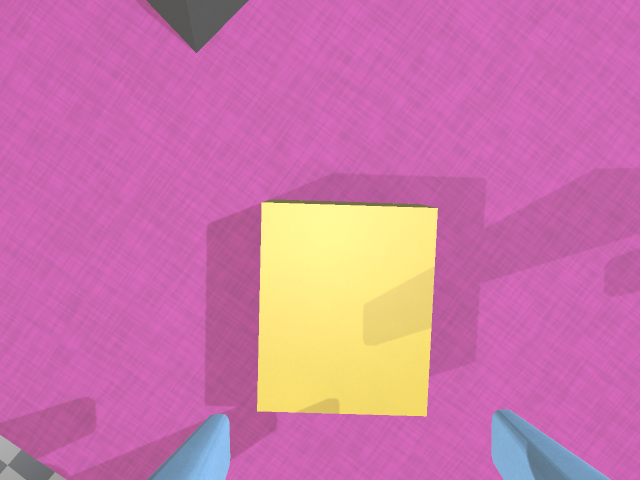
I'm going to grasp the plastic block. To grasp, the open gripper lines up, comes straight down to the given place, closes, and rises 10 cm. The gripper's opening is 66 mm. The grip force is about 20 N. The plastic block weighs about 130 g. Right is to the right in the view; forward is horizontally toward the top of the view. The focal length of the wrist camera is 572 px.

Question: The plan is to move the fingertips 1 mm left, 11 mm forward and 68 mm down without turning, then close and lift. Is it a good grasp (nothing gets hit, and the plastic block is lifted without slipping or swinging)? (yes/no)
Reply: yes

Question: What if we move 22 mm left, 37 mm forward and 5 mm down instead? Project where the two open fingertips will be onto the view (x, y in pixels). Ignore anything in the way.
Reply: (143, 291) and (403, 287)

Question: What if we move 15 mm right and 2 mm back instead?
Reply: (290, 446) and (551, 442)

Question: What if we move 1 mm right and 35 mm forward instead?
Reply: (233, 302) and (501, 299)

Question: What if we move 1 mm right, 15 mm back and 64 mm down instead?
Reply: (259, 398) and (439, 395)

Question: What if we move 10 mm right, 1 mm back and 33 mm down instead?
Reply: (279, 394) and (492, 390)

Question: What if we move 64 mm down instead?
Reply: (256, 359) and (438, 356)
